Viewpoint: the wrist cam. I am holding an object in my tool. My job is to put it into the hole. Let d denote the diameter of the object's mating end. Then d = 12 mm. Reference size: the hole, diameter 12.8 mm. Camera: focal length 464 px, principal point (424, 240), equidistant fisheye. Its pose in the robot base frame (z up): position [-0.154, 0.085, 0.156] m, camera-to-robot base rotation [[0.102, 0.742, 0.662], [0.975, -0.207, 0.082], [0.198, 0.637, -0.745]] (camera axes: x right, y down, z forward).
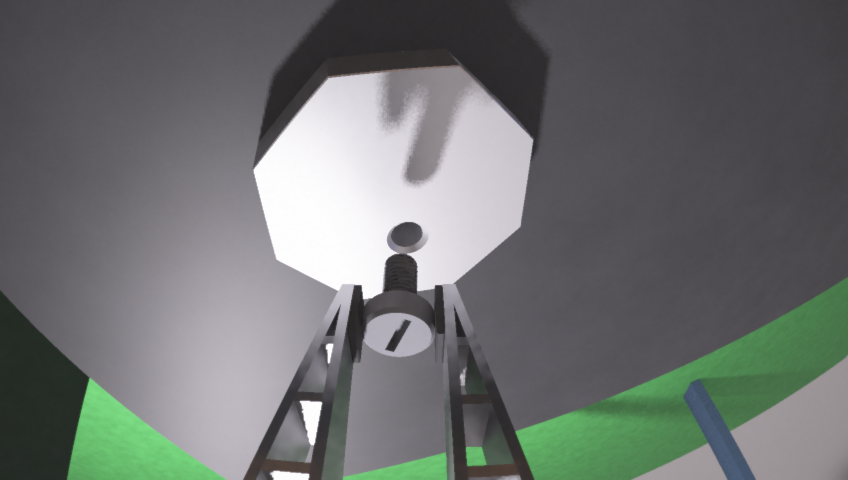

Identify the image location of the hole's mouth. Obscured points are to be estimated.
(407, 237)

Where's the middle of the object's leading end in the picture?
(401, 265)

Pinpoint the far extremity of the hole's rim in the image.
(410, 249)

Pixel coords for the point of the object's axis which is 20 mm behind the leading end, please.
(399, 305)

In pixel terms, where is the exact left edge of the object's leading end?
(385, 267)

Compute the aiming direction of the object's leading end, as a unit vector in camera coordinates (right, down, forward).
[-0.01, -0.61, 0.80]

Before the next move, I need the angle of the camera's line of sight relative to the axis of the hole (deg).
41

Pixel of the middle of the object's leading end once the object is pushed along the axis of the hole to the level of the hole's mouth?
(393, 231)

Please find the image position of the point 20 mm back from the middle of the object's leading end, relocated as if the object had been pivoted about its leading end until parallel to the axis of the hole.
(411, 307)

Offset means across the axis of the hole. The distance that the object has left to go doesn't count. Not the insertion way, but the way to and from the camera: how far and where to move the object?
5 mm farther from the camera

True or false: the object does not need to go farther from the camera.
False

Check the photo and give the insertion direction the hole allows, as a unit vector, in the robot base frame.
[0.00, 0.00, -1.00]

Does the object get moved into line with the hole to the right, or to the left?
right

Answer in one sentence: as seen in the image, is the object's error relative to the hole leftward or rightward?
Its error is leftward.

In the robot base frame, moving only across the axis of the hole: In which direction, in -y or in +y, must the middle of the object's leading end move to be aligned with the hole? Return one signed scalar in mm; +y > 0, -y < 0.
5

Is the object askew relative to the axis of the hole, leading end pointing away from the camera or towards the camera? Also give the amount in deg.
5° away

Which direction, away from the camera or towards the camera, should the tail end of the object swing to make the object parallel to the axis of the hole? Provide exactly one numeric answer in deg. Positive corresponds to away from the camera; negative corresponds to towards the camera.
5

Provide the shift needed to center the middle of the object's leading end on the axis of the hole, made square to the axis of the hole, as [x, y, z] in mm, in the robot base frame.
[4.5, 5.2, 0.0]

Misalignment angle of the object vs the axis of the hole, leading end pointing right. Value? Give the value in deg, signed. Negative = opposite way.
10

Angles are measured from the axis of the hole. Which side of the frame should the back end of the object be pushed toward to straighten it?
Right
